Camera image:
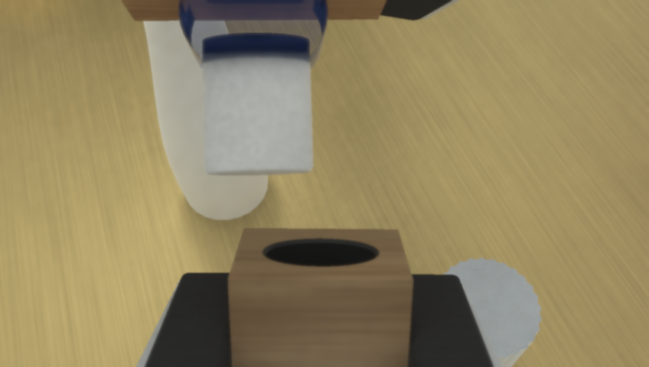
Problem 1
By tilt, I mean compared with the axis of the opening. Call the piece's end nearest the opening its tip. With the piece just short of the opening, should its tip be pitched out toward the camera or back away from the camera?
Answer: Back away from the camera
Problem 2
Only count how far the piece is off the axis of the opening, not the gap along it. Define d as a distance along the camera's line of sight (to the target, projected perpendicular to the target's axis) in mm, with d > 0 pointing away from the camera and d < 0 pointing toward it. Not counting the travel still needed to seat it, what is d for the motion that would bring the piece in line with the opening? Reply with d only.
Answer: 4.9
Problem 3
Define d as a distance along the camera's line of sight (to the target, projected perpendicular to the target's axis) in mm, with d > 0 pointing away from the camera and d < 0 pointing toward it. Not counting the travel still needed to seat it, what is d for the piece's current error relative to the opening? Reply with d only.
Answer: -4.9
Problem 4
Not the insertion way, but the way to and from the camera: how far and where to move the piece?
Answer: 4.9 mm farther from the camera
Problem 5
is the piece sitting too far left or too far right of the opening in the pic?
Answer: too far left
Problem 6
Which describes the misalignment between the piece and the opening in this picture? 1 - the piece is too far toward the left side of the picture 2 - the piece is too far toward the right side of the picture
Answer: 1
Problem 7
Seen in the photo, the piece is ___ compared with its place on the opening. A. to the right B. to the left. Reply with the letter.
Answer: B
